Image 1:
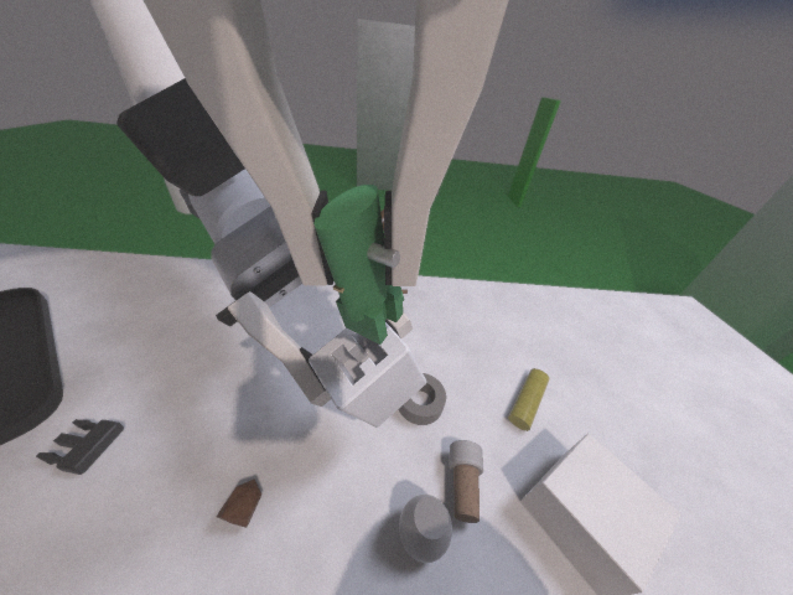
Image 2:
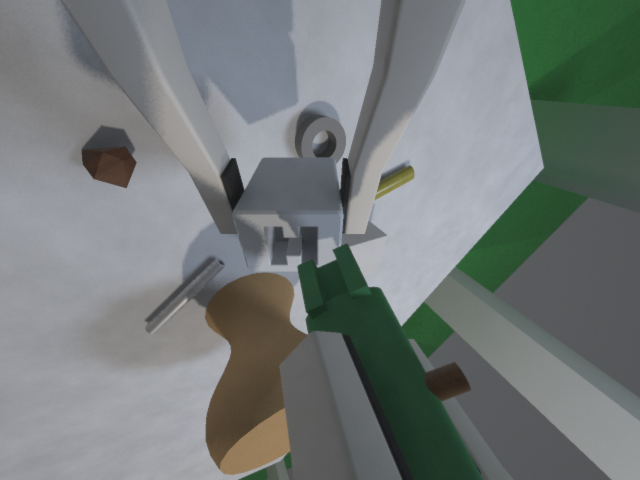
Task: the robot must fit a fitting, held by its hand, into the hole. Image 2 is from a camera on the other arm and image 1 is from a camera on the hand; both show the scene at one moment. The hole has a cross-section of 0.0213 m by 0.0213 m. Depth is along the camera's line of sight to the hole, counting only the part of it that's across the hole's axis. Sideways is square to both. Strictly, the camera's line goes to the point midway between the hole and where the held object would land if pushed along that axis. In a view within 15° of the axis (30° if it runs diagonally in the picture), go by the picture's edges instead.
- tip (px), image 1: (375,321)
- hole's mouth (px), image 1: (358,354)
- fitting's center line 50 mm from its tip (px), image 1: (354,232)
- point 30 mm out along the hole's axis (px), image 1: (331,327)
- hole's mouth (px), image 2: (292,247)
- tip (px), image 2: (330,269)
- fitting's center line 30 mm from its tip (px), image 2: (357,346)
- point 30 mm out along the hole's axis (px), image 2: (283,309)
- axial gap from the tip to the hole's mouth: 0.013 m
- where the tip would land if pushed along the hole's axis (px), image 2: (329,247)
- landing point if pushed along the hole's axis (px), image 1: (382,333)
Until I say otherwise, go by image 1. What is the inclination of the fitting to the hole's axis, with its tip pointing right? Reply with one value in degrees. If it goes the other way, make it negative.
-12
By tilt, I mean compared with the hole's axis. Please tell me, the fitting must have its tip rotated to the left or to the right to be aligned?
To the right.
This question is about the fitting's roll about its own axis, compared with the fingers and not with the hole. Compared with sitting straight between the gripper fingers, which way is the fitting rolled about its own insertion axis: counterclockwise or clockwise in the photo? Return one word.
clockwise
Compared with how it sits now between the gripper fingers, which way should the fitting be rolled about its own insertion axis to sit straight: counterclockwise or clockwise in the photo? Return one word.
counterclockwise
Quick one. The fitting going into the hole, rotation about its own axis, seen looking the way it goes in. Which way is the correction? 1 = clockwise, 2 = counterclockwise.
1
